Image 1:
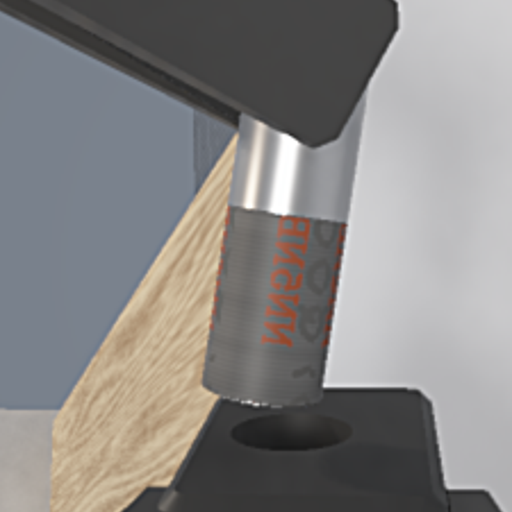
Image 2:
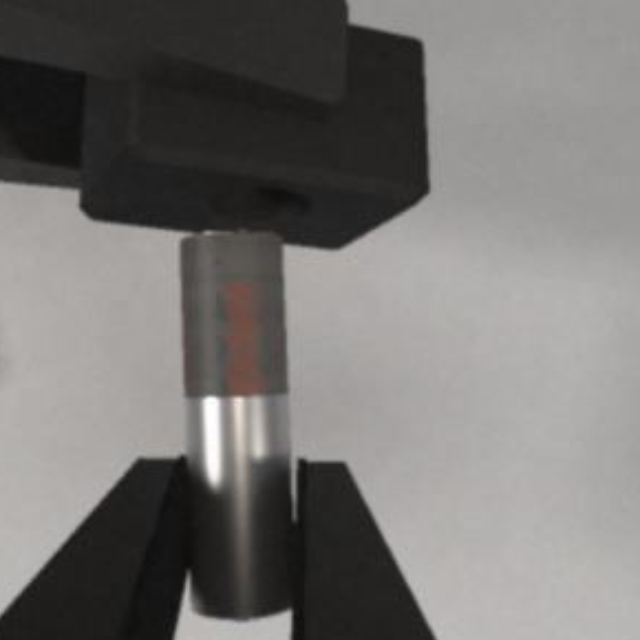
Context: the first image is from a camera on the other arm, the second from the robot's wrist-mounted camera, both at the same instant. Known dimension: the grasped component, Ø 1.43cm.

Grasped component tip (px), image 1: (261, 394)
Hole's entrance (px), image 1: (292, 431)
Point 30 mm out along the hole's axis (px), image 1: (290, 192)
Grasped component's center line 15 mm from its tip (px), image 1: (279, 270)
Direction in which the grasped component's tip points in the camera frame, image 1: [-0.15, 0.99, 0.05]
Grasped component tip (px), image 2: (231, 237)
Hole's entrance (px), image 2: (260, 205)
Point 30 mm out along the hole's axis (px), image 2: (259, 413)
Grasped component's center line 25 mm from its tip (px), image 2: (237, 419)
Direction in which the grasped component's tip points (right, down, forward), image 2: [-0.04, -0.99, 0.10]
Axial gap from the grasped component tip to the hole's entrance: 6.4 mm
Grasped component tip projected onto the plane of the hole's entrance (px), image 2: (231, 193)
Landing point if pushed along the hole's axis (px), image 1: (261, 445)
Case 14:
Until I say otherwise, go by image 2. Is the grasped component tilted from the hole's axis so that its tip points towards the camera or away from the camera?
Towards
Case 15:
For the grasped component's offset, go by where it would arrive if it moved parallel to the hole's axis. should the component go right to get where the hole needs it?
yes
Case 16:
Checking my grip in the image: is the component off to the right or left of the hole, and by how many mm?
Left, 4.2 mm
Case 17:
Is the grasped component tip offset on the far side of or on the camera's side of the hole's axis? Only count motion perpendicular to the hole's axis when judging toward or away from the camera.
Camera's side
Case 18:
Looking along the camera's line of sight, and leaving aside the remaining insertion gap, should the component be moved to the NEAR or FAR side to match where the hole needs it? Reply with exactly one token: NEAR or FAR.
FAR
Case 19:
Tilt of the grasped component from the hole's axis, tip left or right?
Left
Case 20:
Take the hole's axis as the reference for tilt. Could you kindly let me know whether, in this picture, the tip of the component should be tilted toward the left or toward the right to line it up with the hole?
The tip should be tilted toward the right.
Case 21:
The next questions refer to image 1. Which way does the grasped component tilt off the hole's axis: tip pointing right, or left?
Left
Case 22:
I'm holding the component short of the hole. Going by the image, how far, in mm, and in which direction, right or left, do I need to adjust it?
3.7 mm, right
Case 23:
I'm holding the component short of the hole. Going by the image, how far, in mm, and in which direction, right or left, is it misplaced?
3.7 mm, left
